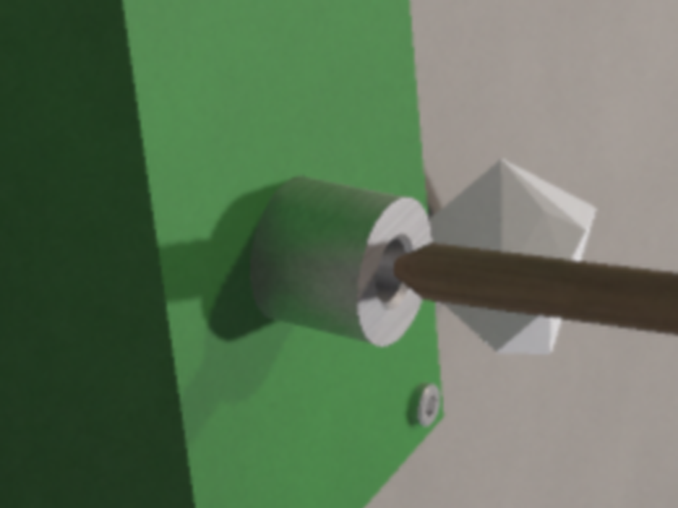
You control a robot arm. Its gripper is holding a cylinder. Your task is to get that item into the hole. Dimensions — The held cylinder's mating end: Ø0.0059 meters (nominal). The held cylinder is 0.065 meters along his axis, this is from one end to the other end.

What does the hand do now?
Tilt the cylinder's rear end 5° toward the bottom of the picture and 4° away from the viewer, pivoting on its leading end. Move the cylinder 1 mm toward the bottom of the picture. Then slide it straight in.
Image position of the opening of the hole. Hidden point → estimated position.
(395, 271)
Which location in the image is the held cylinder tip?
(398, 267)
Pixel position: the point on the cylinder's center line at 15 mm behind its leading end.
(531, 284)
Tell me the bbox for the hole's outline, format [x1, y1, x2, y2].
[379, 239, 411, 304]
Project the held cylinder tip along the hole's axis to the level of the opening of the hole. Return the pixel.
(396, 267)
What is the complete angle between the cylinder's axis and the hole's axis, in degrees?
6
